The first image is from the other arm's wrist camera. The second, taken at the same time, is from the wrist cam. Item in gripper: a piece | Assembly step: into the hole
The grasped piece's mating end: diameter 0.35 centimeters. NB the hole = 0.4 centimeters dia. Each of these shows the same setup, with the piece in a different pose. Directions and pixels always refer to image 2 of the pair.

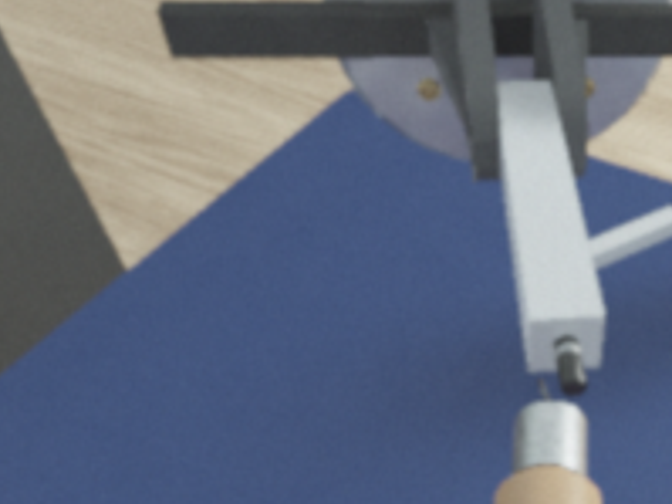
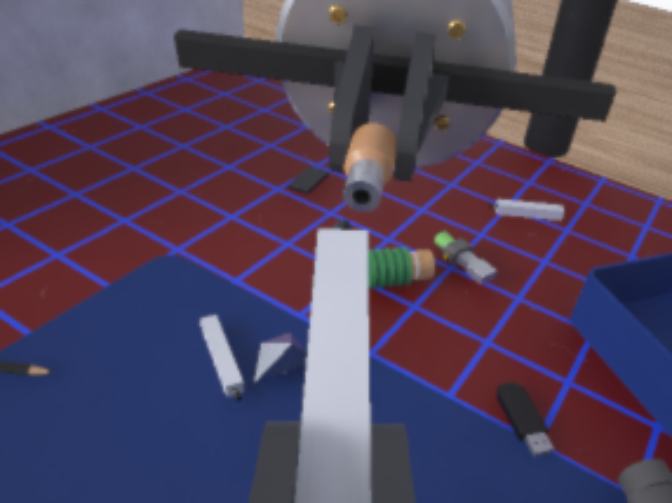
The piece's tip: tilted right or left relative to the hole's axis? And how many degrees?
7.9 degrees left

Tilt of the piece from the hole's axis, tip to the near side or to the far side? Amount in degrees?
3.9 degrees to the far side

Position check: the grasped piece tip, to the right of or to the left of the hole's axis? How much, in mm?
2.5 mm left

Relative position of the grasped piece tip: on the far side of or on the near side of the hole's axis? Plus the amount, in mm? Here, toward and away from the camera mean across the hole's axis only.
2.5 mm to the far side

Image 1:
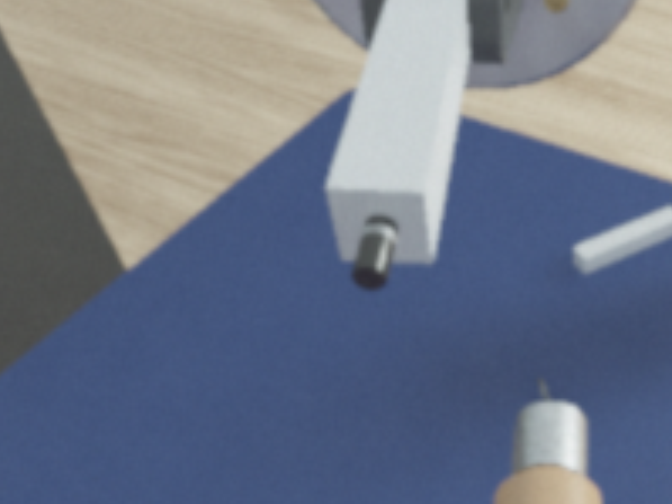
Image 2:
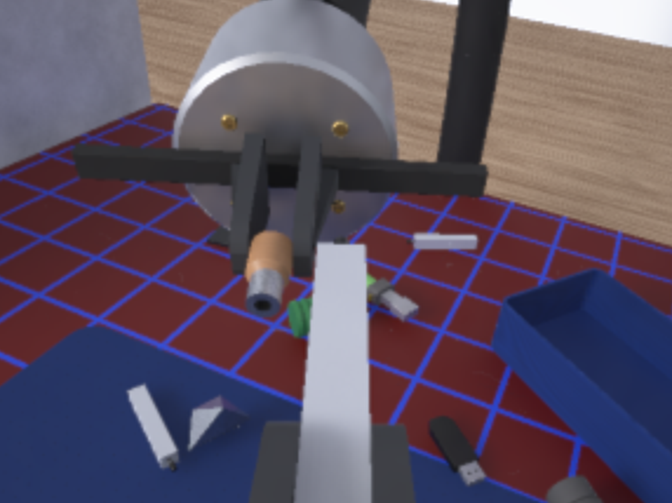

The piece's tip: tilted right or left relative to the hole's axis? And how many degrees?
0.4 degrees right

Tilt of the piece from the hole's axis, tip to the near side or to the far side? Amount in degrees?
5.0 degrees to the far side

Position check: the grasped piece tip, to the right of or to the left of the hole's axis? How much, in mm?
16.4 mm right

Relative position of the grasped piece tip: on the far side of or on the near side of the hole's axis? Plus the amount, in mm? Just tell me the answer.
22.9 mm to the near side
